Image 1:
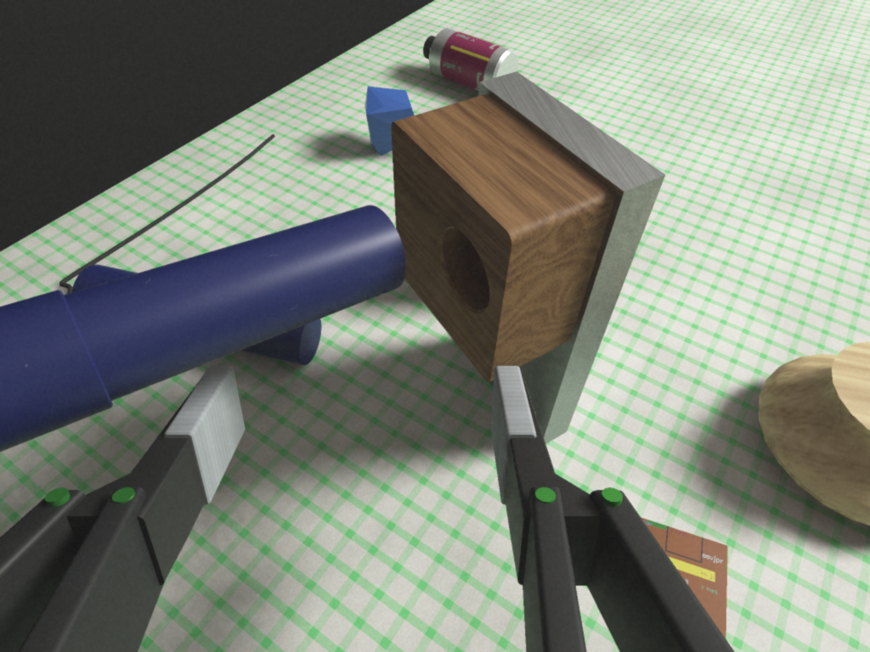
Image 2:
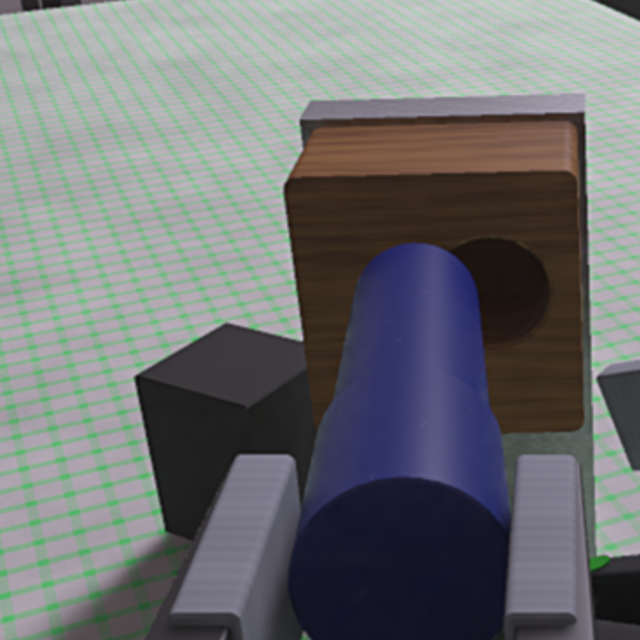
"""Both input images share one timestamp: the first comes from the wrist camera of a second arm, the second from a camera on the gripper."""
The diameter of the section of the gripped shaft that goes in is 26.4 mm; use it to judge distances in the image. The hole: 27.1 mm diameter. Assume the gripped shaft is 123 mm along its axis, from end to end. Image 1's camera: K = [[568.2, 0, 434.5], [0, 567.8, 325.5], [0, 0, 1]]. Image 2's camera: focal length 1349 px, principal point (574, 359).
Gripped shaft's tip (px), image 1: (380, 248)
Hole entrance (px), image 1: (462, 271)
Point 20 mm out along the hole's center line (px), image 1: (406, 294)
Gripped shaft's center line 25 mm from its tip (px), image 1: (306, 273)
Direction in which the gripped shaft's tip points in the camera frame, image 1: [0.79, -0.36, 0.50]
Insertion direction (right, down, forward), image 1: [0.86, -0.39, 0.34]
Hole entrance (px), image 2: (491, 293)
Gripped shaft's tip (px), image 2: (416, 303)
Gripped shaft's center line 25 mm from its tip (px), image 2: (414, 340)
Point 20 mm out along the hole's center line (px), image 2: (486, 332)
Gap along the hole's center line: 20.8 mm
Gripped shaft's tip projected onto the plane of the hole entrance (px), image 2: (425, 264)
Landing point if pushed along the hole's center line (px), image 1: (439, 225)
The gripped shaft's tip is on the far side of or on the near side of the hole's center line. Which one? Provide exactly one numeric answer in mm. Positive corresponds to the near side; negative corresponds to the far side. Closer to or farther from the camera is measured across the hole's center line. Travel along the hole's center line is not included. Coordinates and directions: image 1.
-4.2
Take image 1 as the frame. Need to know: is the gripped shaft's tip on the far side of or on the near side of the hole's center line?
Far side
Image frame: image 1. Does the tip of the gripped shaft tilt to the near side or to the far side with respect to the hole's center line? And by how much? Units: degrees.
10° to the far side
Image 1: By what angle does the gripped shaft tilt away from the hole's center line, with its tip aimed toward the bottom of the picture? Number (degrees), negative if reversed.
+1
